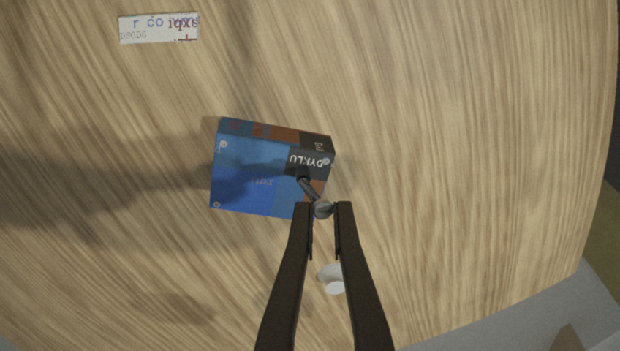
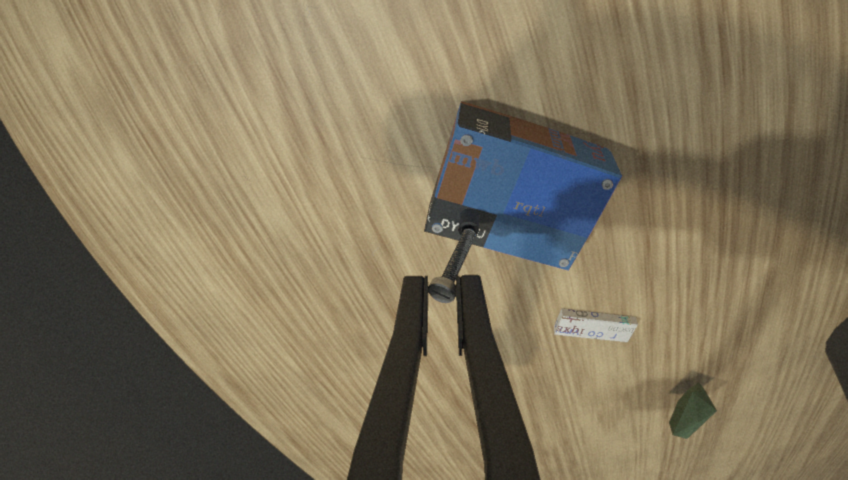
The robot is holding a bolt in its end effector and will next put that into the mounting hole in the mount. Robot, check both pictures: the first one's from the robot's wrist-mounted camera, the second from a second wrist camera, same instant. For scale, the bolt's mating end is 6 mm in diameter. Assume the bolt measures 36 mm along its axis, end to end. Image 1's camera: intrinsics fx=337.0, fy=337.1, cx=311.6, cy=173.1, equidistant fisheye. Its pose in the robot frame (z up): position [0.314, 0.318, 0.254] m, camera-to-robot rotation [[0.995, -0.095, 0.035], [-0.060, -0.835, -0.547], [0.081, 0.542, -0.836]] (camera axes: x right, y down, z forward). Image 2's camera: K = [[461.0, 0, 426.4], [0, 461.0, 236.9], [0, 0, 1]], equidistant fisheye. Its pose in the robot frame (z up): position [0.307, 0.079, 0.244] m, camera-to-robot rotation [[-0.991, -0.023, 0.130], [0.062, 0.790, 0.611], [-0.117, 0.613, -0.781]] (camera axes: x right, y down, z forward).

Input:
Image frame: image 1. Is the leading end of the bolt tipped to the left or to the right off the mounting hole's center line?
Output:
left
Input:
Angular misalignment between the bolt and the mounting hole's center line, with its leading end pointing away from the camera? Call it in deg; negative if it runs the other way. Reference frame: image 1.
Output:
6
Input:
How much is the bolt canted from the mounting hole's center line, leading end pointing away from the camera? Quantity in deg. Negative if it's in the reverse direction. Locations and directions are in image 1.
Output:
6
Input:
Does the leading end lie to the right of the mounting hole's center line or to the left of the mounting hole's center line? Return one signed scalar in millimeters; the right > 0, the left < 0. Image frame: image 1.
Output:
-0.6
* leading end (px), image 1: [302, 181]
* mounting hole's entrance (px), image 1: [303, 179]
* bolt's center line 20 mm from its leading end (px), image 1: [314, 197]
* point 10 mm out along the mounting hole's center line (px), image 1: [304, 188]
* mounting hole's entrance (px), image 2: [468, 230]
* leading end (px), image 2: [469, 233]
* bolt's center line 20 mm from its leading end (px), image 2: [454, 265]
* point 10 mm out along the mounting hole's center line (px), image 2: [467, 244]
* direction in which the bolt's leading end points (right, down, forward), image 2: [0.37, -0.66, 0.65]
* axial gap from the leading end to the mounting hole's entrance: 2.5 mm
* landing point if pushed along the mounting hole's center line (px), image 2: [469, 230]
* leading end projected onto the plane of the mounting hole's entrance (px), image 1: [302, 179]
